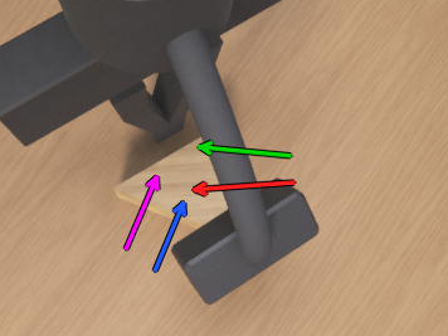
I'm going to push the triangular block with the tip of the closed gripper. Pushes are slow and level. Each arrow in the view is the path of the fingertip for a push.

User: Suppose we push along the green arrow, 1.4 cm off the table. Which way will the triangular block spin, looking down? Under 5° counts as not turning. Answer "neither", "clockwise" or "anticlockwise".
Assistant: anticlockwise
